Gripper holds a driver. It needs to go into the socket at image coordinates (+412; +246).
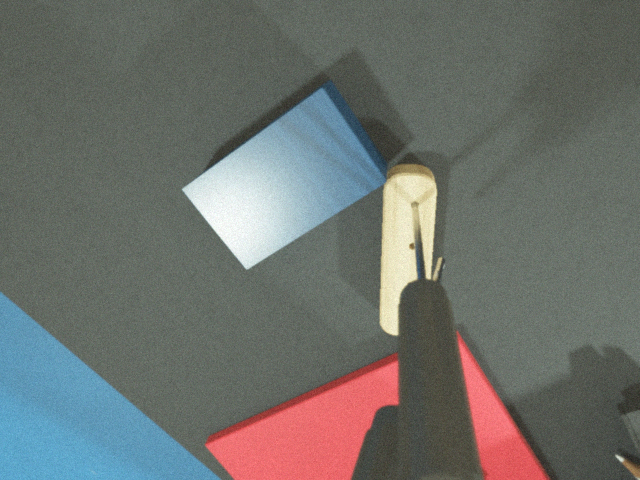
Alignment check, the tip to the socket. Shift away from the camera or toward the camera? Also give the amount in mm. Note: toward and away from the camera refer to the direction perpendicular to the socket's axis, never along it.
2.3 mm away

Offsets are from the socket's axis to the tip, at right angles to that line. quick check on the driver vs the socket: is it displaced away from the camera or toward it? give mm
toward the camera, 2.3 mm

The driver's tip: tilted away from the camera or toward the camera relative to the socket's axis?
Toward

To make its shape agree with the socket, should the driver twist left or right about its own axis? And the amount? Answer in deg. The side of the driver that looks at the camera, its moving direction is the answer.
Unclear from this view: probably between 25.0° left and 12.0° right. A closer look or another angle would help.

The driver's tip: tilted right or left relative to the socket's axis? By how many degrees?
12.5° right

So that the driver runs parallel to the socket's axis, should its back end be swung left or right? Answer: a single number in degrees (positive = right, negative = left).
12.5
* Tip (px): (442, 260)
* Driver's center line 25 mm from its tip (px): (432, 297)
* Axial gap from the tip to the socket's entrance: 21.4 mm
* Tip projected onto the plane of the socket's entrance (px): (438, 238)
